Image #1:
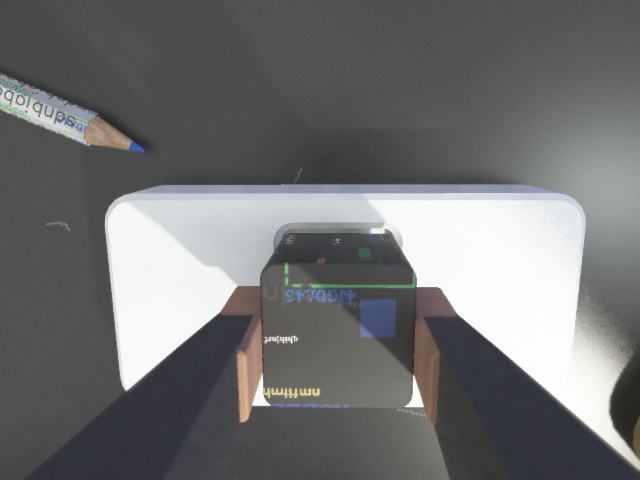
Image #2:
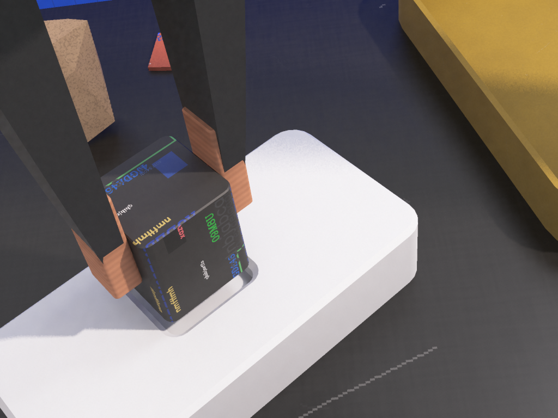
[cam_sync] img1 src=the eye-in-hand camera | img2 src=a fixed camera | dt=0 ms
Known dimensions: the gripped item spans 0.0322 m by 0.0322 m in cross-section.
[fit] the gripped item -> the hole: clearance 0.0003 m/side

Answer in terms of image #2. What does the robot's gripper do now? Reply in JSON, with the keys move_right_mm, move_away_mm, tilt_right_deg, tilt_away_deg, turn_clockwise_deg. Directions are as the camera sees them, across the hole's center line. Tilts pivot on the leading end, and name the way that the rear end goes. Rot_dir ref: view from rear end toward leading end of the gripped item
{"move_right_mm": 0.0, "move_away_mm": -0.1, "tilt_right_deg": 0, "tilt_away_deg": -1, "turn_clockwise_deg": 0}

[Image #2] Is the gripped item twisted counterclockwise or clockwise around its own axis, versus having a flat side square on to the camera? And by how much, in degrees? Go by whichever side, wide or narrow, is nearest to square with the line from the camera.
counterclockwise, 22°
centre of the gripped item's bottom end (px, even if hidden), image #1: (338,288)
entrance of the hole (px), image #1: (337,285)
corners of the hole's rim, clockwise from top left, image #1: (280,229), (396,229), (393,338), (282,337)
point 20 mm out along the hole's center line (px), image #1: (337,308)
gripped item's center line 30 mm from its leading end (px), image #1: (337,327)
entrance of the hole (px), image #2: (184,272)
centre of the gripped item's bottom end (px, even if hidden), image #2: (182,265)
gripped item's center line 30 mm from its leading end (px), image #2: (160,202)
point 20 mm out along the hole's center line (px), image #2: (171,233)
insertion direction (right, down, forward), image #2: [0.11, 0.64, 0.76]
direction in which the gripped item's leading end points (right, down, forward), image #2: [0.13, 0.65, 0.75]
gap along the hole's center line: 3.9 mm
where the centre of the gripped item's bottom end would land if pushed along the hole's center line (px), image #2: (184,272)
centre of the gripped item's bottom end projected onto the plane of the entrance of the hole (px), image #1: (338,284)

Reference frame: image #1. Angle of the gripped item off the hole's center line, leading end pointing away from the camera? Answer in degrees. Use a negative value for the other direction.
1
